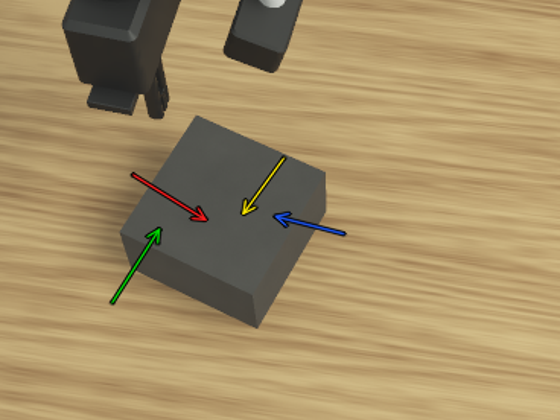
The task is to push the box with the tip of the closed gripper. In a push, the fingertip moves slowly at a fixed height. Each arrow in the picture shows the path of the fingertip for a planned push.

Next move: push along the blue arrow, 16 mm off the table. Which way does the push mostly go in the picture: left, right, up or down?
left

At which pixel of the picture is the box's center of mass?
(226, 221)

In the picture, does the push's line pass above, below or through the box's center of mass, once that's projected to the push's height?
Above it

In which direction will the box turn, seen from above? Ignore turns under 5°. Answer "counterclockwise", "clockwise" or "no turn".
counterclockwise
